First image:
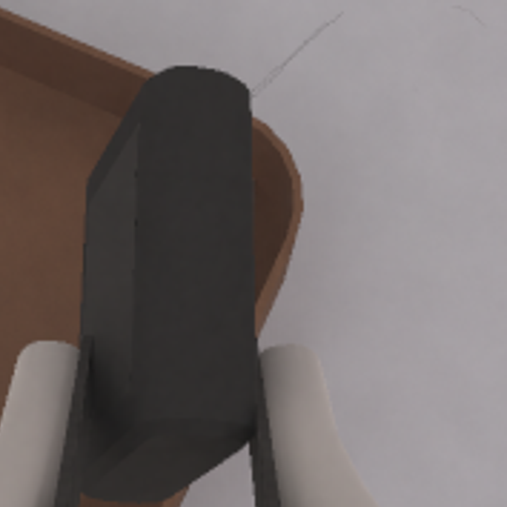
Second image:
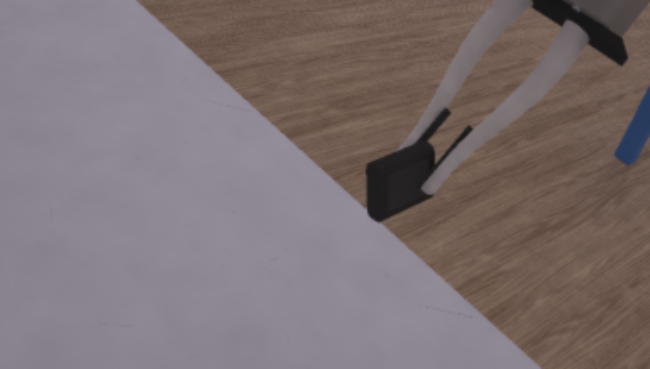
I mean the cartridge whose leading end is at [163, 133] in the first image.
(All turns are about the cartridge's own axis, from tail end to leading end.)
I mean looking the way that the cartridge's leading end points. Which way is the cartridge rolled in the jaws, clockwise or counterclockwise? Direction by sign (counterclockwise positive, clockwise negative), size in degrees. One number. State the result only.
-17
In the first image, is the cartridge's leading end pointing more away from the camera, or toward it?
away
